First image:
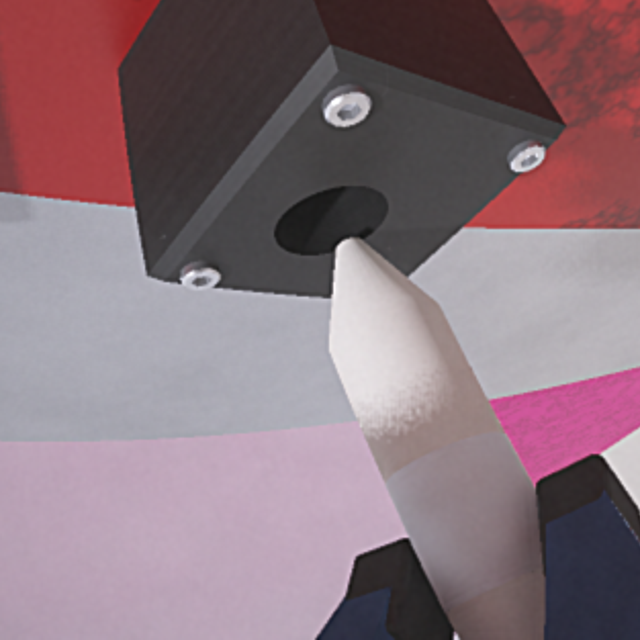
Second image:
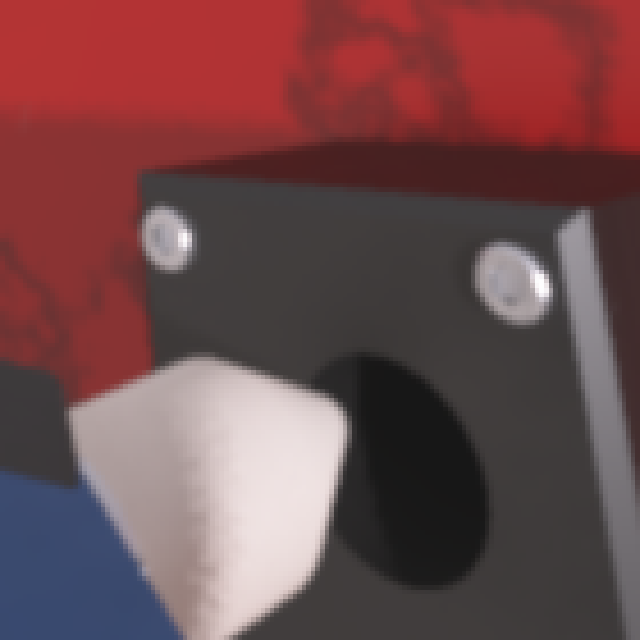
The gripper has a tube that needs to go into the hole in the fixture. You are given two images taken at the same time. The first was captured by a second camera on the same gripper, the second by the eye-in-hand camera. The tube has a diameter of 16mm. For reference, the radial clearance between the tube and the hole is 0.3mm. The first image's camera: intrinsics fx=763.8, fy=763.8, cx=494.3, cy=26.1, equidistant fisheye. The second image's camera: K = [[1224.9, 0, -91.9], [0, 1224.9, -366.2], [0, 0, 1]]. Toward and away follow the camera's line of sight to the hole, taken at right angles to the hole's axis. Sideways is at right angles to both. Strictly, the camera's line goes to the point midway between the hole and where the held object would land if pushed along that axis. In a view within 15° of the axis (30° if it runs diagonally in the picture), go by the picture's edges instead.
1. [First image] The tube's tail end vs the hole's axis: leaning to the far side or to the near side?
Near side

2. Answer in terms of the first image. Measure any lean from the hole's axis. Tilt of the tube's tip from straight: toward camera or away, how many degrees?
Away, 3°
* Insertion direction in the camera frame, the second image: [0.75, 0.18, 0.63]

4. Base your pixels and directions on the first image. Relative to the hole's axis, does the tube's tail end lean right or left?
Right

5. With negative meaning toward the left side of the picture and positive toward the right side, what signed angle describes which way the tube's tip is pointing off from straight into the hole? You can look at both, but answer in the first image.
-2°
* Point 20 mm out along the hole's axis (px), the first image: (380, 349)
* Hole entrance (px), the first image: (332, 222)
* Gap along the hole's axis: 1.6 mm
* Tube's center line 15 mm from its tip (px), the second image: (222, 478)
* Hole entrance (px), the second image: (389, 467)
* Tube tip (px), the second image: (324, 421)
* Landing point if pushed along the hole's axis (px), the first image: (346, 237)
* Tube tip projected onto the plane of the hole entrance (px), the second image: (334, 417)
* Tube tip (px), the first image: (349, 246)
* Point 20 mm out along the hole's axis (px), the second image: (248, 536)
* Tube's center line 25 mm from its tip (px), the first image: (416, 399)

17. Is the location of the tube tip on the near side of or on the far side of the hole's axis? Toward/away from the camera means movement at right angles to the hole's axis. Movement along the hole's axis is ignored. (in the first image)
Far side

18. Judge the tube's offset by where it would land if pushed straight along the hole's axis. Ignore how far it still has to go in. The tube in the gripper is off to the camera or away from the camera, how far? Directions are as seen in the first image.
Away from the camera, 5.2 mm.

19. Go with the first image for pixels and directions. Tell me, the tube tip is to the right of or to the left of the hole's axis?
Right

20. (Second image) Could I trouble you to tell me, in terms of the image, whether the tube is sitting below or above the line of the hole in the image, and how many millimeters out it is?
Above, 4.6 mm

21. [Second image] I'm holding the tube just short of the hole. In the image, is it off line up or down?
up
